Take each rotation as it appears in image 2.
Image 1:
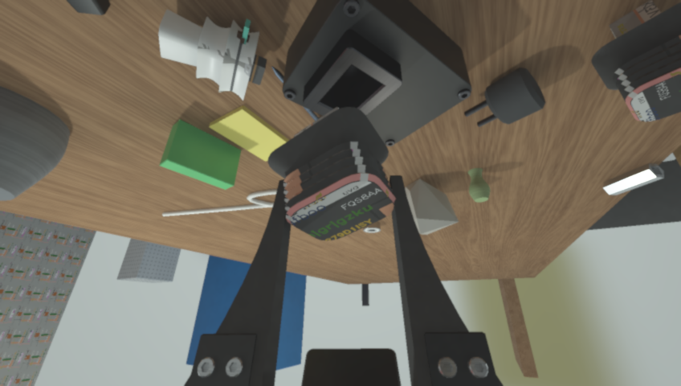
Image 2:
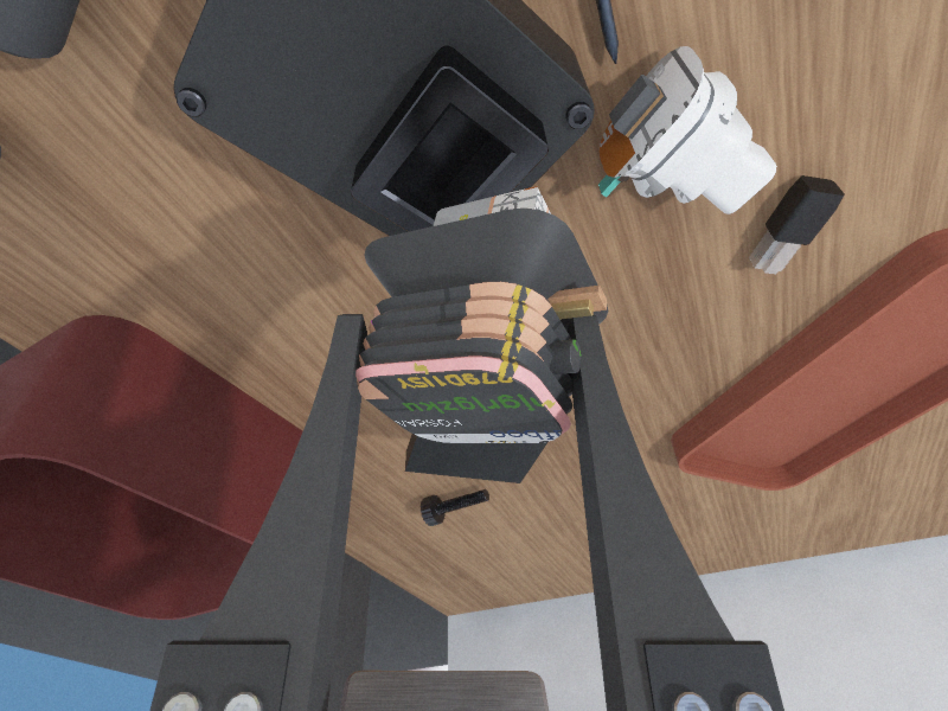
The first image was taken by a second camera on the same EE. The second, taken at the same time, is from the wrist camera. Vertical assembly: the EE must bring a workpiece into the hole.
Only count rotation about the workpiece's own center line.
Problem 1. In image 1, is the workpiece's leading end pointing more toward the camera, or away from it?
Away

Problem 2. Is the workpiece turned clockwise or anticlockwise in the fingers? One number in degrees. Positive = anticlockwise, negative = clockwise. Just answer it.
28
